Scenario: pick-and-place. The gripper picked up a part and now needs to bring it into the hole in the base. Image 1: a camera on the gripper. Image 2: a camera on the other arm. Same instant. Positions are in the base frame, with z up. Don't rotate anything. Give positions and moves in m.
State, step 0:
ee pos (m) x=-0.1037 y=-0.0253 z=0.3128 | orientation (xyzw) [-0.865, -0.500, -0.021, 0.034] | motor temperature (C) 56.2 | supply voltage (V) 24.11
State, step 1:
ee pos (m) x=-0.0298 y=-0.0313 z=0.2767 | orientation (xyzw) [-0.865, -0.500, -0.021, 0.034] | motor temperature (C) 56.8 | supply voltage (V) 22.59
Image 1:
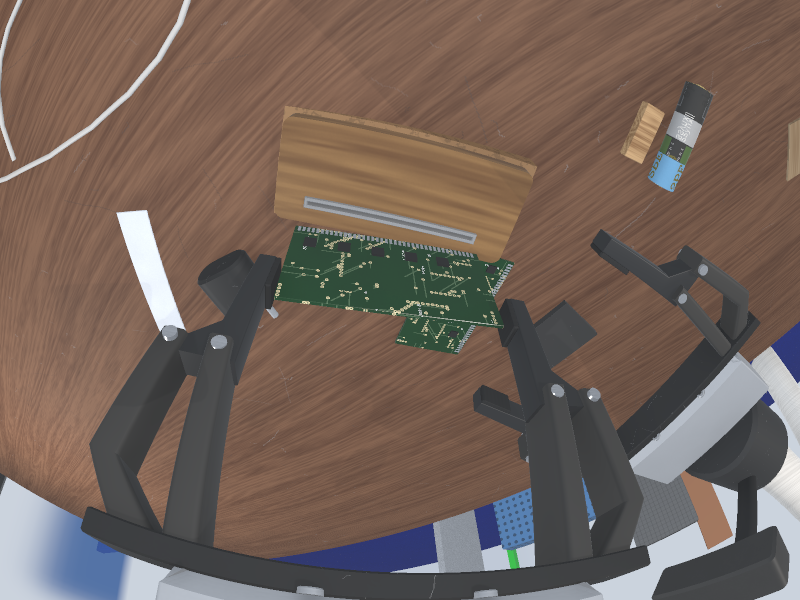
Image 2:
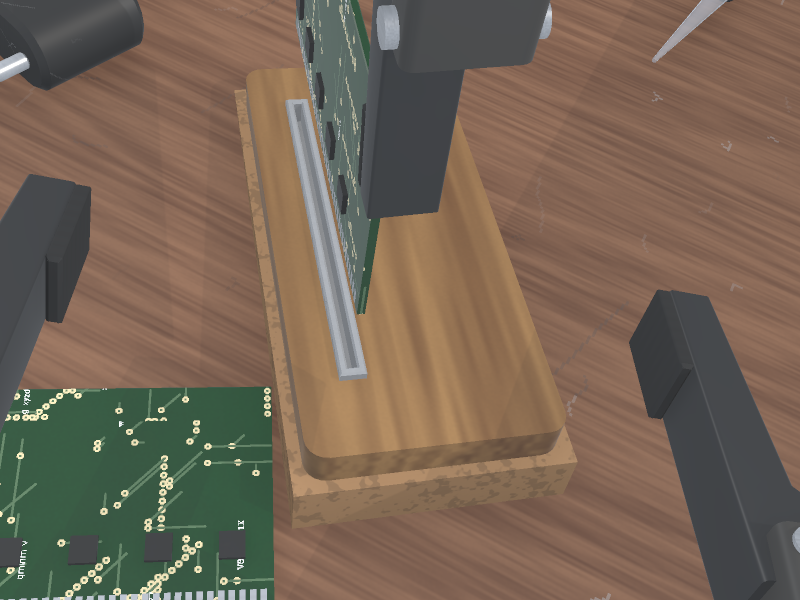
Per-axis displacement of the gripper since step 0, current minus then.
x=0.0739 y=-0.0060 z=-0.0361
